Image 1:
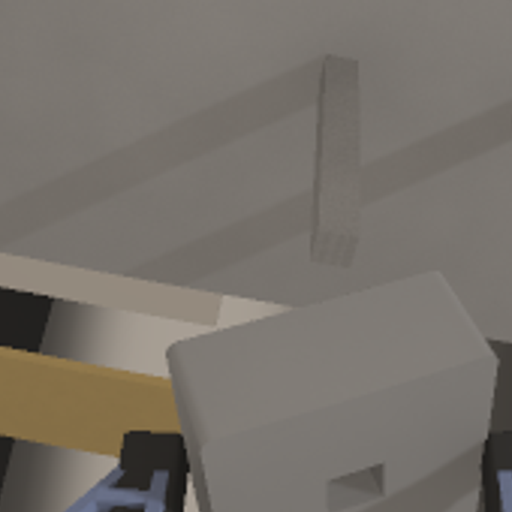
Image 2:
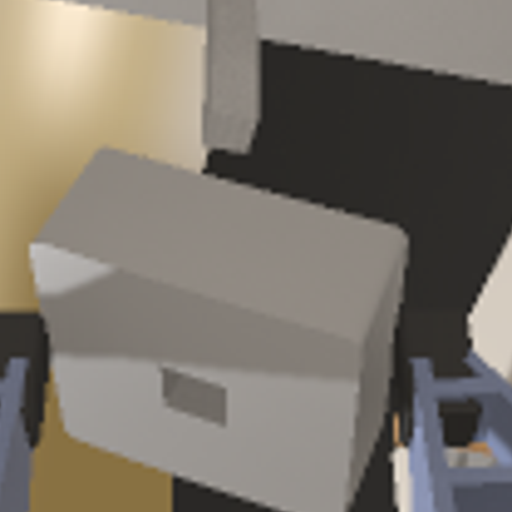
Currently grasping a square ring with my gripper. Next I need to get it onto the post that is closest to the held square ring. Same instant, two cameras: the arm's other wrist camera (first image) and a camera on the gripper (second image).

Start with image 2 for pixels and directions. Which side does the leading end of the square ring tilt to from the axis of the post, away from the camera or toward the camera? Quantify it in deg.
Away, 1°
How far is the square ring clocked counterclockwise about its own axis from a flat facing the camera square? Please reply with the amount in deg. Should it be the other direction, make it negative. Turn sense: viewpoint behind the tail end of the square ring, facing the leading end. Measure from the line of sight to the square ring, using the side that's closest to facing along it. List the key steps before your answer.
Across its leading end, its midline runs from (109, 251) to (396, 337)
Square to the camera, that would run from (111, 222) to (385, 364)
So it's rolled about 18° counterclockwise
Final answer: 18
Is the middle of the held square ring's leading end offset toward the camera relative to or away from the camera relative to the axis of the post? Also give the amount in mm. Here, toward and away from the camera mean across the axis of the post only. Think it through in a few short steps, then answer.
Image 2: leading end at (247, 294), post at (229, 132)
Image 1: leading end at (312, 398), post at (334, 249)
Let g be the gap along the axis, d the offset away from image 2's camera, and s the offset to the right in image 2
s ≈ 2.6 mm
In image 2 it looks 20.1 mm out along the axis: 0.68 g + 0.73 d - 0.01 s = 20.1
In image 1 it looks 21.4 mm out along the axis: 0.66 g - 0.75 d + 0.02 s = 21.4
Solving: g = 30.9 mm, d = -1.2 mm
Final answer: Toward, 1.2 mm
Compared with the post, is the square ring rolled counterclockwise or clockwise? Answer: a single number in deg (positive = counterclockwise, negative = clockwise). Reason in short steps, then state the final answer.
Across its leading end, its midline runs from (109, 251) to (396, 337)
Matched to the post, that would run from (110, 228) to (388, 359)
So it's rolled about 14° counterclockwise
Final answer: 14
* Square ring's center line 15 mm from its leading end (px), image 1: (350, 478)
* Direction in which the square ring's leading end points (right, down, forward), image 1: [-0.36, -0.58, 0.73]
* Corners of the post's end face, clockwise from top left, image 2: (211, 111), (258, 119), (247, 153), (201, 145)
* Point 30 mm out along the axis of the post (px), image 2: (226, 296)
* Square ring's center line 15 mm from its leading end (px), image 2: (200, 385)
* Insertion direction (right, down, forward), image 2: [0.01, -0.61, 0.79]
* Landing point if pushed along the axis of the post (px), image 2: (248, 126)
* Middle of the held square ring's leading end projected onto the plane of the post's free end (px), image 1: (318, 255)
